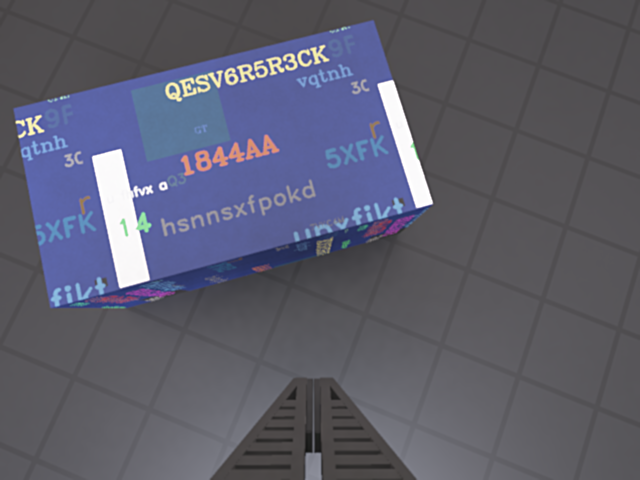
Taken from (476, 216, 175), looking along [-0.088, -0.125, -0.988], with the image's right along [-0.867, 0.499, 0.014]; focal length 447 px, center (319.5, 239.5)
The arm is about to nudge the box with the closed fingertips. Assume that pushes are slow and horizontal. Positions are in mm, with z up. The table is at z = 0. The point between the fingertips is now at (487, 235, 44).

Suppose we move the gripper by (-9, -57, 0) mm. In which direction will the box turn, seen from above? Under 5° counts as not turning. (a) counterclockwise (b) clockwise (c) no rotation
c
